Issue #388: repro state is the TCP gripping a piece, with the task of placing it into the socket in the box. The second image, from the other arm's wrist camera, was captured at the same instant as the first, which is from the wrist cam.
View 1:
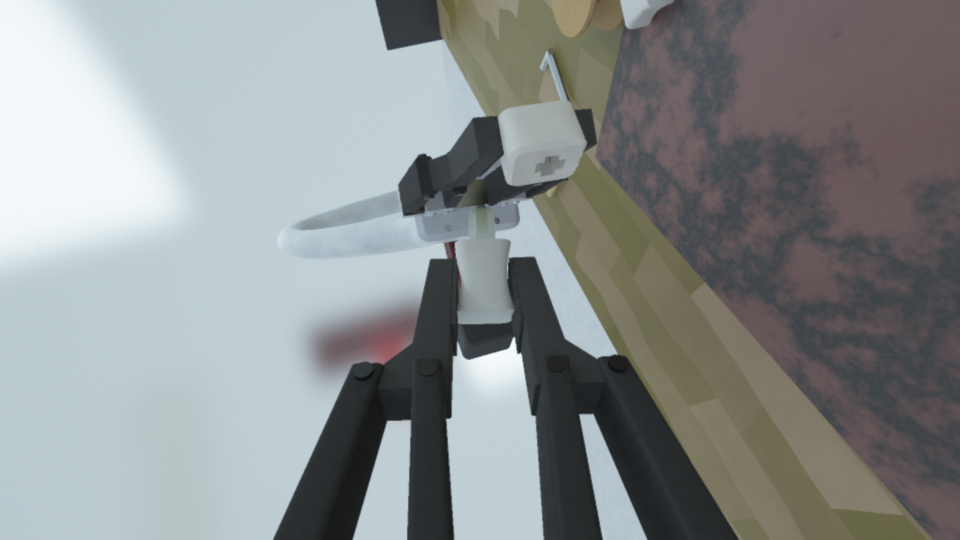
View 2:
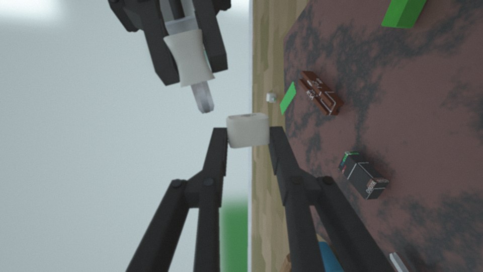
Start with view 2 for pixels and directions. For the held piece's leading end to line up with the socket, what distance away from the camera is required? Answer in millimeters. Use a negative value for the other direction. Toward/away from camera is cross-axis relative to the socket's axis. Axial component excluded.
+13.0

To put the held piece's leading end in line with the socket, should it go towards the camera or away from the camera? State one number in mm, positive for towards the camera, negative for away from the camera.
-13.0

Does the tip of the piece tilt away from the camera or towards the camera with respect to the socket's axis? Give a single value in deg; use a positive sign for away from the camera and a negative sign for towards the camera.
+4

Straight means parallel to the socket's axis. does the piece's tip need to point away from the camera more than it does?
no

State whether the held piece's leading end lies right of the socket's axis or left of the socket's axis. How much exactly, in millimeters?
left, 25.4 mm

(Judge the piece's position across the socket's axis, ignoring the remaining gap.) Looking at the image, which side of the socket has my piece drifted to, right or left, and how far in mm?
Left, 25.4 mm

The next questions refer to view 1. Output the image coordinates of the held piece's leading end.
(480, 209)

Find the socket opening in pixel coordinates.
(549, 166)

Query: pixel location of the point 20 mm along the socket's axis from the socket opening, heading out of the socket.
(566, 213)

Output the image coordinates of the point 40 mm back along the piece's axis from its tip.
(484, 314)

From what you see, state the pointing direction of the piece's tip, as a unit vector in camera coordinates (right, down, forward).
[-0.03, -0.94, 0.34]

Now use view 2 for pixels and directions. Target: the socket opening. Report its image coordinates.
(248, 115)

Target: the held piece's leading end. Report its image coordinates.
(208, 111)

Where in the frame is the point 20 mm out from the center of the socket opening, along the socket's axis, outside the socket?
(246, 85)

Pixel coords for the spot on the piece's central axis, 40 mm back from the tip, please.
(185, 39)

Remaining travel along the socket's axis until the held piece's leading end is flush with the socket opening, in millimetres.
6.4 mm

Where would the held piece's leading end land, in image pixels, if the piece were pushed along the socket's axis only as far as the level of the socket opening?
(209, 122)

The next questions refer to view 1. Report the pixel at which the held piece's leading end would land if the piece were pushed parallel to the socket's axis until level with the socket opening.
(477, 195)
